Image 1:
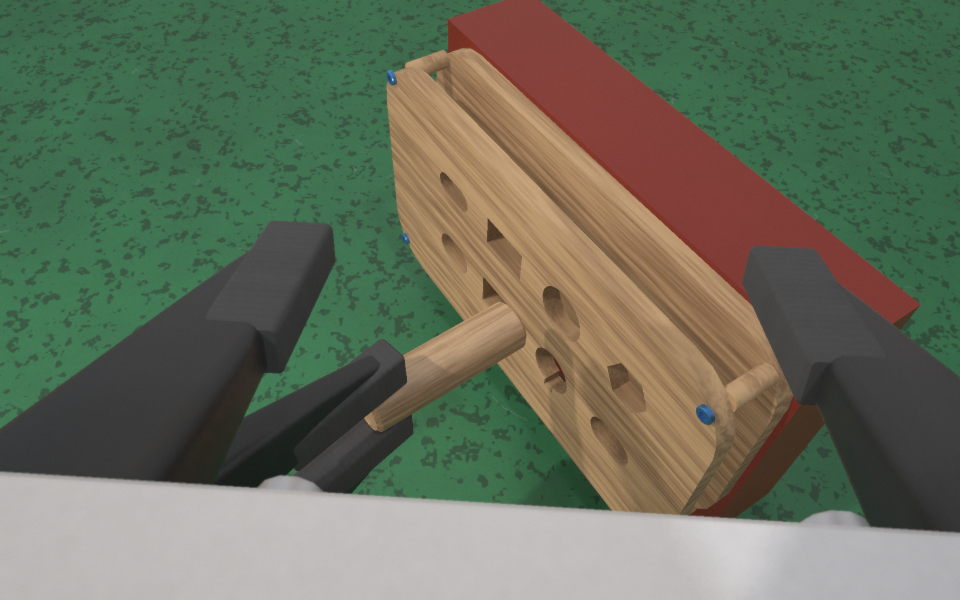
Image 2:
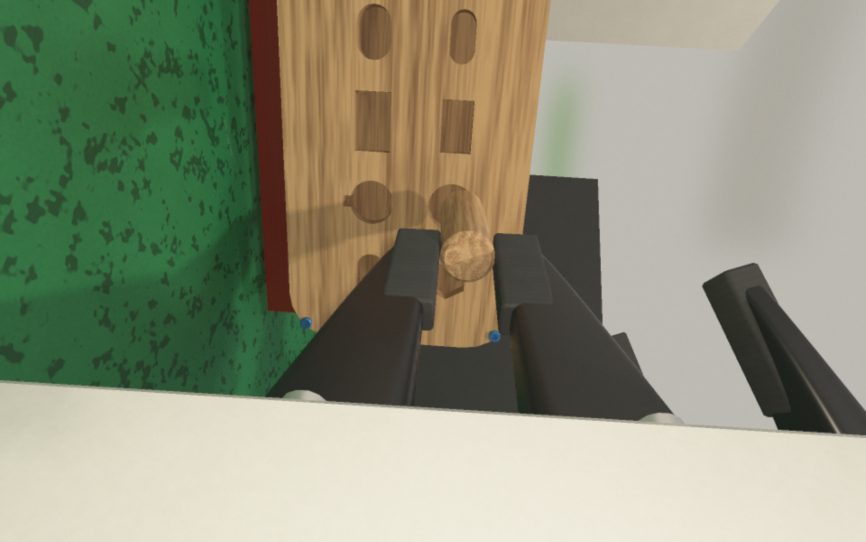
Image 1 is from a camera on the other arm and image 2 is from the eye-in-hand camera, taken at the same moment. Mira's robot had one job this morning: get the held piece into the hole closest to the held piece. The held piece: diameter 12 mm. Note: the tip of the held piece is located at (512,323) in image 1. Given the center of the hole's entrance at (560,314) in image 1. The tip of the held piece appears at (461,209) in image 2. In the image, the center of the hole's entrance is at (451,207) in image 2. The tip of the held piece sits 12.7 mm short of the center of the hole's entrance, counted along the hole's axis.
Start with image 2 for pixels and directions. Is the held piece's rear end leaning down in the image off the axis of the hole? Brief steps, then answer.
Tip at (461,209)
30 mm back along its center line: (465,243)
If it were straight, that would be at (463,236)
The difference has a component of 7.4 px down in the image
At about 4.15 px/mm, that's 7.4 / 4.15 = 1.8 mm
Its rear end leans asin(1.8 / 30) = 3° that way, so its tip points up in the image
=> Yes

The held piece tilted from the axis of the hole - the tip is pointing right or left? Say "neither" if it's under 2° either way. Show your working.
Tip at (461,209)
30 mm back along its center line: (465,243)
If it were straight, that would be at (463,236)
The difference has a component of 2.8 px right
At about 4.3 px/mm, that's 2.8 / 4.3 = 0.7 mm
Its rear end leans asin(0.7 / 30) = 1° that way, so its tip points left
=> neither

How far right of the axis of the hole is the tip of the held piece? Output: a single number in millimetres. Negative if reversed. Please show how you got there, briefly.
Tip at (461,209), hole at (451,207)
Gap along the axis ≈ 12.7 mm
Pushed straight in, it lands at (461,201)
Its miss has a component of 10.0 px right
Scale that way ≈ 3.16 px/mm
Offset = 10.0 / 3.16 = 3.2 mm
=> 3.2

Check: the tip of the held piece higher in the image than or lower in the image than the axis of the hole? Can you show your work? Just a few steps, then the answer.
Tip at (461,209), hole at (451,207)
Gap along the axis ≈ 12.7 mm
Pushed straight in, it lands at (461,201)
Its miss has a component of 6.3 px up in the image
Scale that way ≈ 3.13 px/mm
Offset = 6.3 / 3.13 = 2.0 mm
=> Higher
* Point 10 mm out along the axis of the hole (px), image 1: (526,332)
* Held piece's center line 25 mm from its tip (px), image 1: (422,375)
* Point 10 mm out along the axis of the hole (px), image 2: (450,214)
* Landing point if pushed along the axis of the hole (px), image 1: (556,300)

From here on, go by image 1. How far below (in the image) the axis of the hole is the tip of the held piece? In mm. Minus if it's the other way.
-3.4
